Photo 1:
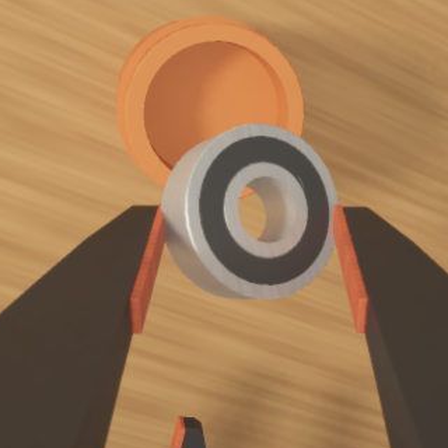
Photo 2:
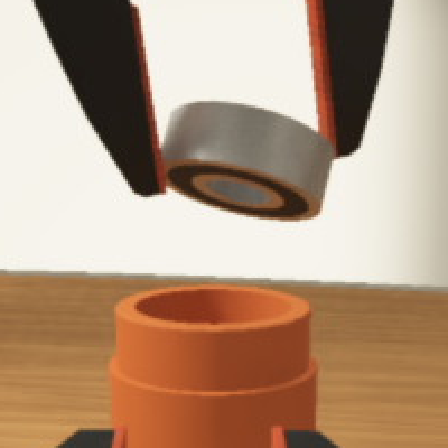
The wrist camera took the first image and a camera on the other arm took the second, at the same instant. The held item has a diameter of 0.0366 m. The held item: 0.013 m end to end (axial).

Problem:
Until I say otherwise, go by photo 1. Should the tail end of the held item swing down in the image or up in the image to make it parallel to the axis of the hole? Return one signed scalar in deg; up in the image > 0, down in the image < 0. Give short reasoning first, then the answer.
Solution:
Leading end at (238, 215)
10 mm back along its center line: (260, 211)
If it were straight, that would be at (246, 227)
The difference has a component of 14.2 px up in the image
At about 4.62 px/mm, that's 14.2 / 4.62 = 3.1 mm
Its tail end leans asin(3.1 / 10) = 18° that way, so its leading end points down in the image
Answer: -18
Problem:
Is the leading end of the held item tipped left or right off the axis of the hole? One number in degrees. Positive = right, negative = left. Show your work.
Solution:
Leading end at (238, 215)
10 mm back along its center line: (260, 211)
If it were straight, that would be at (246, 227)
The difference has a component of 14.9 px right
At about 4.69 px/mm, that's 14.9 / 4.69 = 3.2 mm
Its tail end leans asin(3.2 / 10) = 19° that way, so its leading end points left
Answer: -19
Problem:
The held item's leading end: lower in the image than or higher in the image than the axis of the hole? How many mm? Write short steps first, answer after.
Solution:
Leading end at (238, 215), hole at (217, 114)
Gap along the axis ≈ 29.1 mm
Pushed straight in, it lands at (220, 189)
Its miss has a component of 74.7 px down in the image
Scale that way ≈ 3.82 px/mm
Offset = 74.7 / 3.82 = 19.6 mm
Answer: Lower, 19.6 mm
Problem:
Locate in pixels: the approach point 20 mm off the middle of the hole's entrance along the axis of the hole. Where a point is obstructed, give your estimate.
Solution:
(229, 123)
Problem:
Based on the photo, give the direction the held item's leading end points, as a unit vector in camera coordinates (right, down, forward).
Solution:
[-0.52, 0.16, 0.84]
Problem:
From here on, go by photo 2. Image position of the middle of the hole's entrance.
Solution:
(213, 305)
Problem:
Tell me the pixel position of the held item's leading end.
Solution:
(237, 192)
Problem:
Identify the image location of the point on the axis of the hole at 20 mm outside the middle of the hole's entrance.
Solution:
(213, 221)
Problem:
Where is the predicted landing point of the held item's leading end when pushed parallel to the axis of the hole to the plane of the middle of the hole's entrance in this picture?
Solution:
(236, 324)
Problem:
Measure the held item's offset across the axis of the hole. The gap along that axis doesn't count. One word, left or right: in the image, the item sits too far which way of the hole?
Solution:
right
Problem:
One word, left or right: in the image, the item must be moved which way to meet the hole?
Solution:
left
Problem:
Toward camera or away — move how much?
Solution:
18.9 mm away from the camera.
